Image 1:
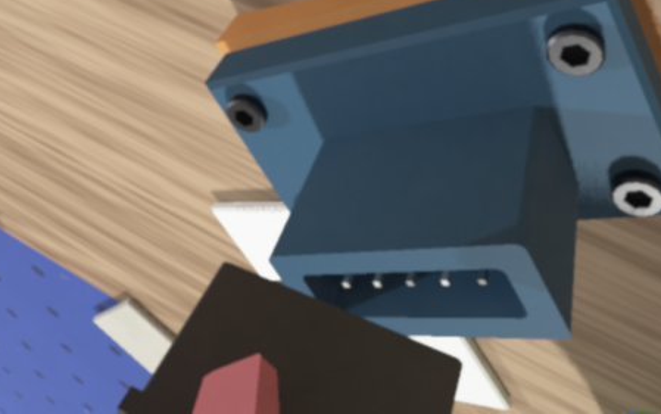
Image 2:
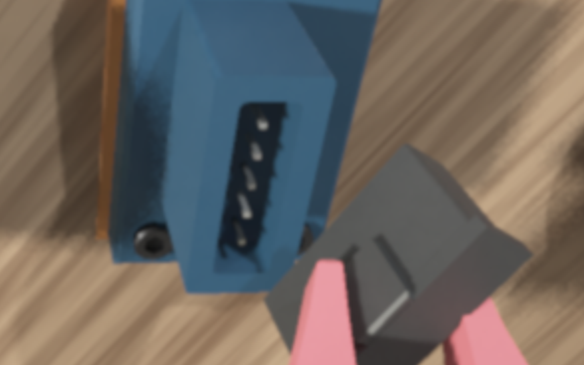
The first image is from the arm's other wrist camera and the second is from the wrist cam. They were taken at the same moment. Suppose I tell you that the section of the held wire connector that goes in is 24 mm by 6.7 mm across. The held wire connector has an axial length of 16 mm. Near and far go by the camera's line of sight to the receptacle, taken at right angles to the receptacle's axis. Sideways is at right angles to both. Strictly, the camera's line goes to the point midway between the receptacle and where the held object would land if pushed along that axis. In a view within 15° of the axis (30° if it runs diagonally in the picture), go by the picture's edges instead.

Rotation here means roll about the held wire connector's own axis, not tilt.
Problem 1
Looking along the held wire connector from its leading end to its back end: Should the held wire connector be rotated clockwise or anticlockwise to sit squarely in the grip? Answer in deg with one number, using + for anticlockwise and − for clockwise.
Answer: -31.2

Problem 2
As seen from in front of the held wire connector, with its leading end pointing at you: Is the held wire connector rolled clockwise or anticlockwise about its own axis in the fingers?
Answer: anticlockwise

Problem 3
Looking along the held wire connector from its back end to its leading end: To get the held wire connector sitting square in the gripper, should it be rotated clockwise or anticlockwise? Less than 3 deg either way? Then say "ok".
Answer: anticlockwise
